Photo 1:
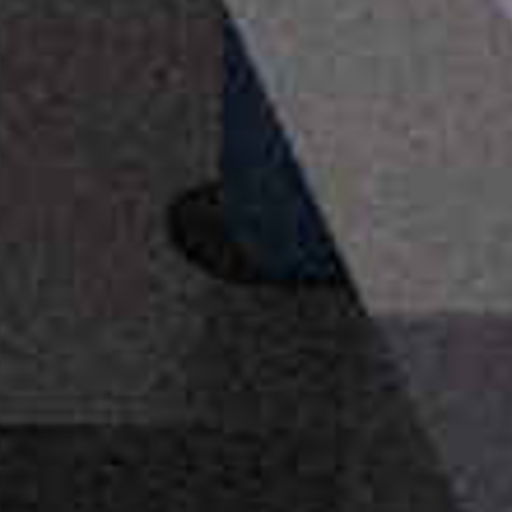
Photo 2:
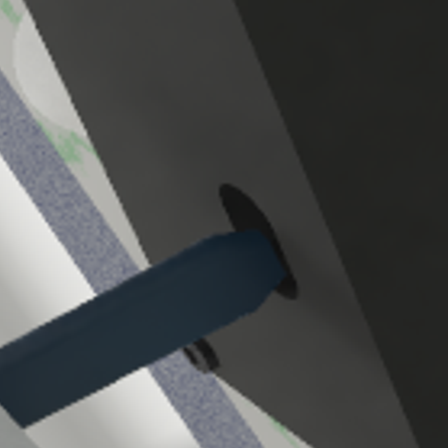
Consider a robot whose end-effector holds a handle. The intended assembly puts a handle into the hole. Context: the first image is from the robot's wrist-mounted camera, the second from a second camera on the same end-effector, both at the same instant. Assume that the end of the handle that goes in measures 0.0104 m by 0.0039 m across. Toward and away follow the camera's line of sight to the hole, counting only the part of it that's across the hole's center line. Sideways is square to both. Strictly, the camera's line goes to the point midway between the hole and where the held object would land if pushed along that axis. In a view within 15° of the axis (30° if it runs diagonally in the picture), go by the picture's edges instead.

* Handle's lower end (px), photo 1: [302, 261]
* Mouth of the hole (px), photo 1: [288, 234]
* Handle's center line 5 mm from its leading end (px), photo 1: [304, 192]
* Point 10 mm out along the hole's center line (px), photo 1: [306, 105]
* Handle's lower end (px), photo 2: [271, 253]
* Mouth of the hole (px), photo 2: [258, 241]
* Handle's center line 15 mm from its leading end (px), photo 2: [135, 323]
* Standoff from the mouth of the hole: 0.0004 m
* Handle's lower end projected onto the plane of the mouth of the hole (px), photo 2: [274, 251]
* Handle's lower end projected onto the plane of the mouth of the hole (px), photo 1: [301, 266]
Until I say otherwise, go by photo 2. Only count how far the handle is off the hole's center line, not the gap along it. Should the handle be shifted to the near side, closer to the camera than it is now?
No
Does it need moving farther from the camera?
Yes.
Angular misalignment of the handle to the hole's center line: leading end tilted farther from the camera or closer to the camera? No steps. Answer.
Closer
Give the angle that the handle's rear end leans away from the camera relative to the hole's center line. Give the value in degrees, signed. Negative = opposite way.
6
